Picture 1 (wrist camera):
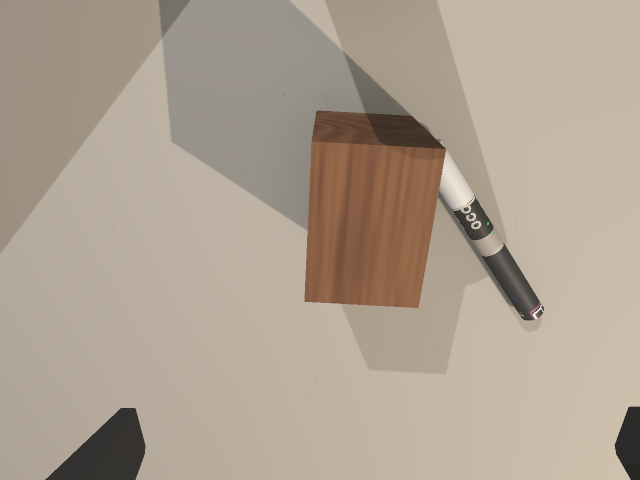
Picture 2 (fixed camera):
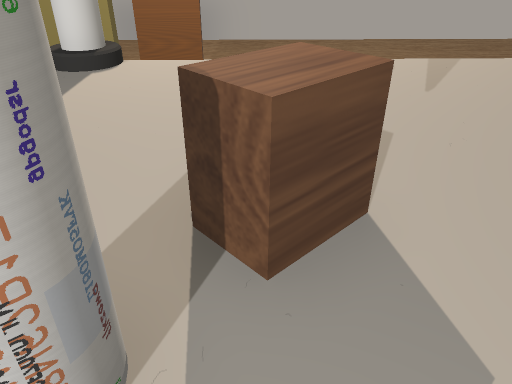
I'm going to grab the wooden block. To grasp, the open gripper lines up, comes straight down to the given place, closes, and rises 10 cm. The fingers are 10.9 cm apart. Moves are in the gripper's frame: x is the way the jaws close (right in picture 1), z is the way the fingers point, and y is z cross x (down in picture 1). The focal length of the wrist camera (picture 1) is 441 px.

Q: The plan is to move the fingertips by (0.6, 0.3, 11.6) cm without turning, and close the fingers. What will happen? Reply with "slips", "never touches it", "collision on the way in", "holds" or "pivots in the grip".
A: holds
